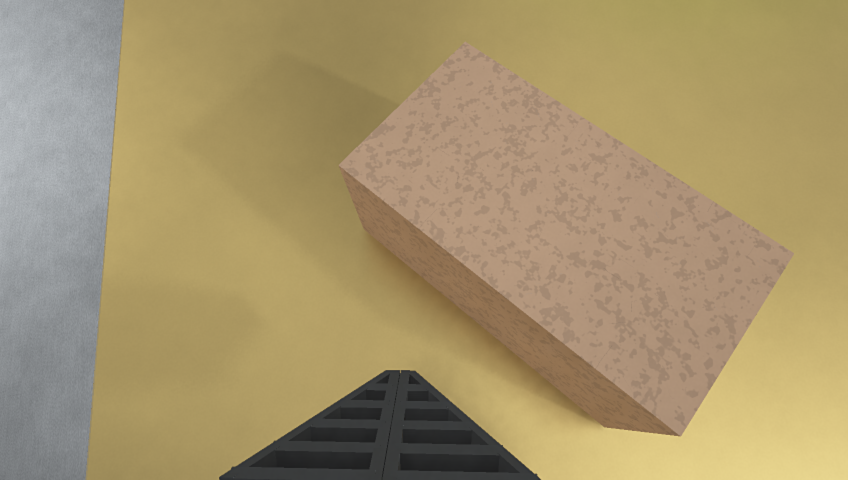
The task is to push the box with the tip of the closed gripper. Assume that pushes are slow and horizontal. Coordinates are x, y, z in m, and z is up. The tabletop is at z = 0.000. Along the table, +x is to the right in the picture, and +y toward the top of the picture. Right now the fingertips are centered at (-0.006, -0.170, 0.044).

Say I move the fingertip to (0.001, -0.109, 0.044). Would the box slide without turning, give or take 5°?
No.

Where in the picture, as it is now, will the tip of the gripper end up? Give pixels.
(424, 198)

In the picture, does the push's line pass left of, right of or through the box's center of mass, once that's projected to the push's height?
Left of it

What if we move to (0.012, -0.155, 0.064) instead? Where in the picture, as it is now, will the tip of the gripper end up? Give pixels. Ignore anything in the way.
(464, 322)
